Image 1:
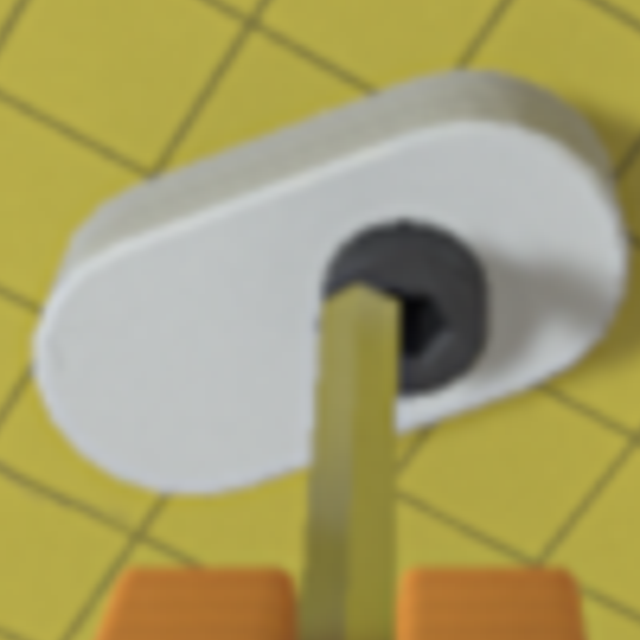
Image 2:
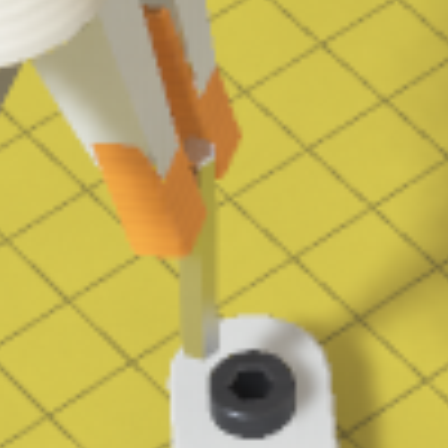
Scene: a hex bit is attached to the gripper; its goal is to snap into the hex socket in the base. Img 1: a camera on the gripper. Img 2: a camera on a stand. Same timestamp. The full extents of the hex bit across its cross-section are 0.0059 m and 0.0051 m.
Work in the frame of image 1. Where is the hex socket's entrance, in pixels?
(404, 328)
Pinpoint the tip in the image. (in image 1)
(358, 318)
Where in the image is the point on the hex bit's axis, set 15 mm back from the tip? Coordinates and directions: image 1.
(354, 453)
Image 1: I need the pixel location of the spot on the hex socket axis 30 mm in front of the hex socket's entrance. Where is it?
(398, 594)
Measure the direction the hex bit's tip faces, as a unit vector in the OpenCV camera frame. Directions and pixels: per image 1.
[-0.03, -0.42, 0.91]
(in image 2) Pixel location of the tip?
(199, 346)
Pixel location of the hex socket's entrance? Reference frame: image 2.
(251, 382)
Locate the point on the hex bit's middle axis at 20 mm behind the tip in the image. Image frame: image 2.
(197, 255)
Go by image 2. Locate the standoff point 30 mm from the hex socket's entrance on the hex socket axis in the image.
(242, 248)
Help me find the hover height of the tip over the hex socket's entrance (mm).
9.4
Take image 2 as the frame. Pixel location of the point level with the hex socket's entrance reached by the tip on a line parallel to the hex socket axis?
(202, 387)
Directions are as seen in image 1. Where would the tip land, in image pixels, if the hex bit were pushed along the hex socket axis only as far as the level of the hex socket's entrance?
(363, 252)
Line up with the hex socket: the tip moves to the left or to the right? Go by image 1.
Right
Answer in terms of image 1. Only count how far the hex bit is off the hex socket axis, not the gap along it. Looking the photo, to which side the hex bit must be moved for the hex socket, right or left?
Right
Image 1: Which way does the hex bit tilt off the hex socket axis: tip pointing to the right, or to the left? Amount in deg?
1° left
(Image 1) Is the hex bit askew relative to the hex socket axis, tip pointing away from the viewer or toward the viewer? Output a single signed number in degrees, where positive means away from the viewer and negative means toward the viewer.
-2
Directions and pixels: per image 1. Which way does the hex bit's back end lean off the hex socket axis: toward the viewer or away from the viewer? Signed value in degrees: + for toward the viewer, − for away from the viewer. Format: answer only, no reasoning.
-2
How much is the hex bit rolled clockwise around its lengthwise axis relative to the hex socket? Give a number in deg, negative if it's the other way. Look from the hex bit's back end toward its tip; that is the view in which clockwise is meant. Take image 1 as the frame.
22
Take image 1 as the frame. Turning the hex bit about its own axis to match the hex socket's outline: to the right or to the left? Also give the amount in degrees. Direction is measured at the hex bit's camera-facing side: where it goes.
22° left
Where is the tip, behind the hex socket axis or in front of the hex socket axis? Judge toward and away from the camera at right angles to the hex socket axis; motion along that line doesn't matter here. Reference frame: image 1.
In front
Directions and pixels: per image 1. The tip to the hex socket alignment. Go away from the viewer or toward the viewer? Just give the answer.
Away
